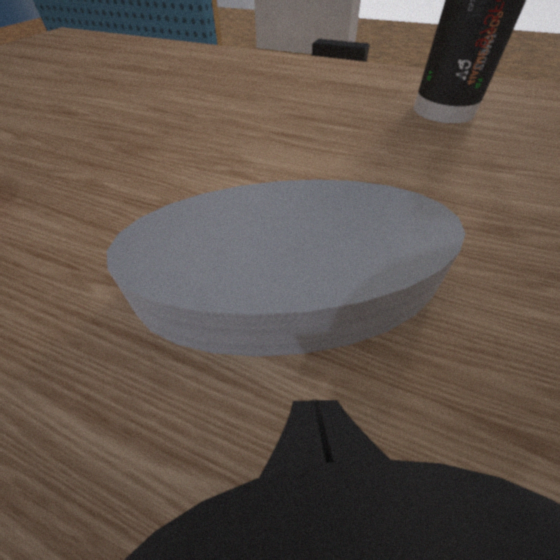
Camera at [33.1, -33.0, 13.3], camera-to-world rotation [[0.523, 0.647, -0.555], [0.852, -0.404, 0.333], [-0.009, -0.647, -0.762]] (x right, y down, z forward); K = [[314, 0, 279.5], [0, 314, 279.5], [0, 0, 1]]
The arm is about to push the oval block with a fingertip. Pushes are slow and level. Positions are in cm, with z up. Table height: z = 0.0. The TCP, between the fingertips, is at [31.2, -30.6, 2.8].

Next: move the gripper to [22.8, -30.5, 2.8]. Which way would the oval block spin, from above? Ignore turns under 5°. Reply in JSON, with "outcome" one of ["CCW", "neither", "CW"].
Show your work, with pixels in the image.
The push goes from [314, 424] to [211, 260].
In the image, it goes mostly up.
The center of mass is at [289, 259]. Projected to the push's height, it's at [290, 243].
The push's line passes left of the center of mass.
Pushing up, left of the center of mass, turns it clockwise.
Answer: {"outcome": "CW"}

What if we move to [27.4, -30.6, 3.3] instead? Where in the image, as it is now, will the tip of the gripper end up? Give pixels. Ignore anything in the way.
[256, 327]

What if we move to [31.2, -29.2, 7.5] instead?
[382, 323]
